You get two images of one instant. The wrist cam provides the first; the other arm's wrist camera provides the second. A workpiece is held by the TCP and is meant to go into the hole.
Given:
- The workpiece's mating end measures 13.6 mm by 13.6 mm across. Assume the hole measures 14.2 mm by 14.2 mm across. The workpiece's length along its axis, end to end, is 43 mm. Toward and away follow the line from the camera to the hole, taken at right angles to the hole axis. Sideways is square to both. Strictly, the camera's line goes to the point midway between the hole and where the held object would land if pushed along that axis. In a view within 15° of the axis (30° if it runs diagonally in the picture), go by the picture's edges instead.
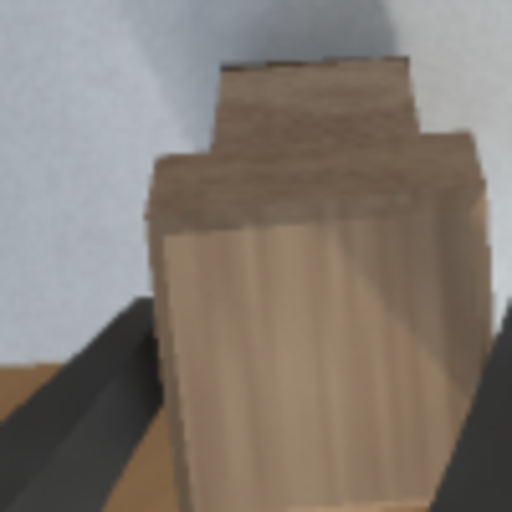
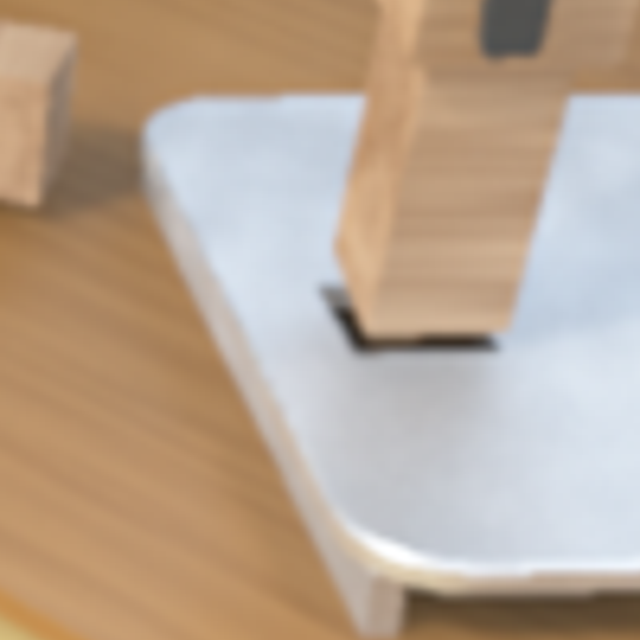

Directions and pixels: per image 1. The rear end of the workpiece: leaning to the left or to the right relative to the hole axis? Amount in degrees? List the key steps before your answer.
Tip at x=320, y=154
30 mm back along its center line: x=325, y=288
If it were straight, that would be at x=259, y=297
The difference has a component of 57.4 px to the right
At about 16.14 px/mm, that's 57.4 / 16.14 = 3.6 mm
Its rear end leans asin(3.6 / 30) = 7° that way, so its tip points to the left
Answer: Right, 7°

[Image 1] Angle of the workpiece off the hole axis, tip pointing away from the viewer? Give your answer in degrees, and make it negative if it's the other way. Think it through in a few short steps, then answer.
Tip at x=320, y=154
30 mm back along its center line: x=325, y=288
If it were straight, that would be at x=259, y=297
The difference has a component of 32.6 px toward the viewer
At about 15.07 px/mm, that's 32.6 / 15.07 = 2.2 mm
Its rear end leans asin(2.2 / 30) = 4° that way, so its tip points away from the viewer
Answer: +4

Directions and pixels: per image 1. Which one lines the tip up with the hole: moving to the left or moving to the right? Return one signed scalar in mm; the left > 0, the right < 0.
0.0

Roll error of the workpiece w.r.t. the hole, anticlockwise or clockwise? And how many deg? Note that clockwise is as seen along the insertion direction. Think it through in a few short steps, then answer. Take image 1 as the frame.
Across its tip, its midline runs from x=228, y=161 to x=412, y=147
Matched to the hole, that would run from x=228, y=161 to x=412, y=147
So it's rolled about 0°
Answer: 0°

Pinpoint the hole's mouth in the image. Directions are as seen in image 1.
x=321, y=151

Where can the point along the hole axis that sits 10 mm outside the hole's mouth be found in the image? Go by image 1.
x=303, y=193

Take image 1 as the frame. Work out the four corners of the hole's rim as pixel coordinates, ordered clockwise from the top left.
x=220, y=64, x=409, y=56, x=420, y=237, x=236, y=244

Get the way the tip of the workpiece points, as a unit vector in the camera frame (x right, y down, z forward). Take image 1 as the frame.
[-0.19, -0.38, 0.91]

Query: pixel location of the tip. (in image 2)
x=419, y=291

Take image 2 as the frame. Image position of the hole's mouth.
x=406, y=317

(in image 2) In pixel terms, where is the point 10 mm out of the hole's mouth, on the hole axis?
x=422, y=221

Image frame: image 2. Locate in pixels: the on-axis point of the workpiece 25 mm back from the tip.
x=473, y=62

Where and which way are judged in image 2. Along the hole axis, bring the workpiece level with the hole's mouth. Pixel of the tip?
x=414, y=318

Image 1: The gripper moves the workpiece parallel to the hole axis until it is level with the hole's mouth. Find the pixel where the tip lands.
x=324, y=143

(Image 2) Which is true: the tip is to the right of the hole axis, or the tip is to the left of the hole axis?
Right

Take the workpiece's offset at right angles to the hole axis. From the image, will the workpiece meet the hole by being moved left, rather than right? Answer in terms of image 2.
Yes

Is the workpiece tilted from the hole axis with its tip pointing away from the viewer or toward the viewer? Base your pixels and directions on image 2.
Away

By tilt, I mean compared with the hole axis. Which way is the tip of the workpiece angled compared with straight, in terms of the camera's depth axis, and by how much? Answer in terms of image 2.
Away from the camera, 7°
